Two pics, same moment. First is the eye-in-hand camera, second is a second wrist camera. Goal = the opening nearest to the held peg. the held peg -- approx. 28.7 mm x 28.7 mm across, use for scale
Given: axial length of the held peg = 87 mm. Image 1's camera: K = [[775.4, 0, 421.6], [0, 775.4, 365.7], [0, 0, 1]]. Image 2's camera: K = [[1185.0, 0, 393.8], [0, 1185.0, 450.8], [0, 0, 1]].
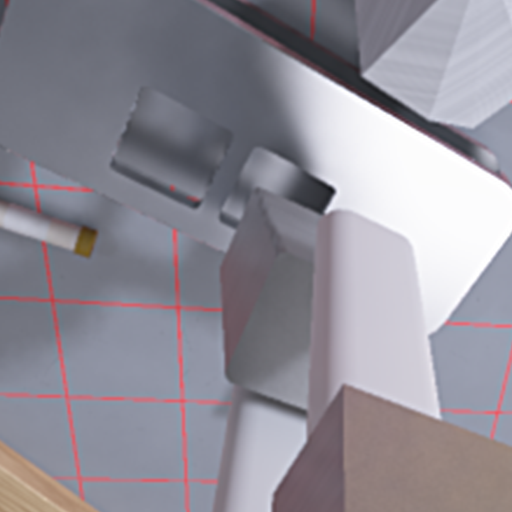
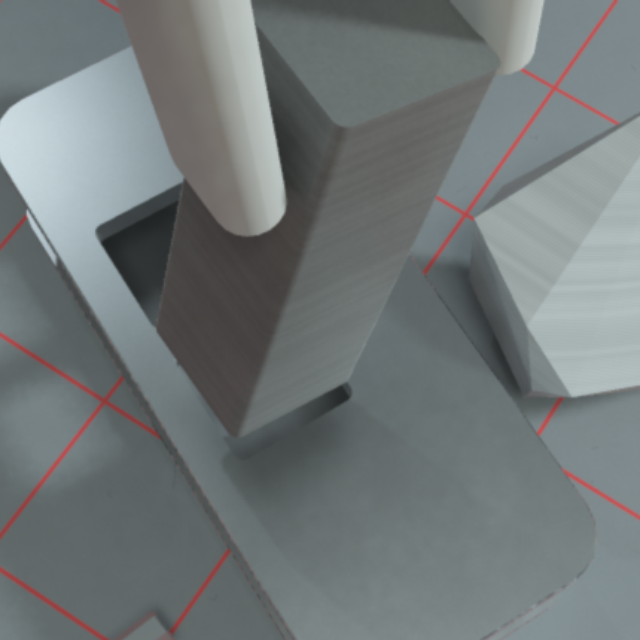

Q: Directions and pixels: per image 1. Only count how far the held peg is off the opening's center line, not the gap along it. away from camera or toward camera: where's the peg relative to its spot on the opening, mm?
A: away from camera, 3.8 mm
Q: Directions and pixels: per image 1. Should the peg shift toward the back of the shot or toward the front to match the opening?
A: Toward the front
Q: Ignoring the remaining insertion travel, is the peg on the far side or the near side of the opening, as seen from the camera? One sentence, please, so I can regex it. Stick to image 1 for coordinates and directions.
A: It is on the far side.
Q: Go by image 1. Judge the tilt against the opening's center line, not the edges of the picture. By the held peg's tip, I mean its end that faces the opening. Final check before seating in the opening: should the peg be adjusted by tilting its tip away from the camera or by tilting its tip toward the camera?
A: It should be adjusted by tilting its tip 15° toward the camera.
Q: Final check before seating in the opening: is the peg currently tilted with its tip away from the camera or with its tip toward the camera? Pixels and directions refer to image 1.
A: It is tilted with its tip 15° away from the camera.
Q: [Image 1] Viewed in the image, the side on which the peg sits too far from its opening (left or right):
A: Right
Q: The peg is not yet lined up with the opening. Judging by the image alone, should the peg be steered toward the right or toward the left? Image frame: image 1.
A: Toward the left
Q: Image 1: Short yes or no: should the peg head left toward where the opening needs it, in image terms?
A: Yes
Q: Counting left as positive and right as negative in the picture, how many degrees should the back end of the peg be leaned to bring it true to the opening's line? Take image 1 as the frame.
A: 5°
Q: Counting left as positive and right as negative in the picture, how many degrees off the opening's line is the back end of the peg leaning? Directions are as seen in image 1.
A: -5°
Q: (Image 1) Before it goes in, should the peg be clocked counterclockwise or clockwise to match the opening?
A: clockwise
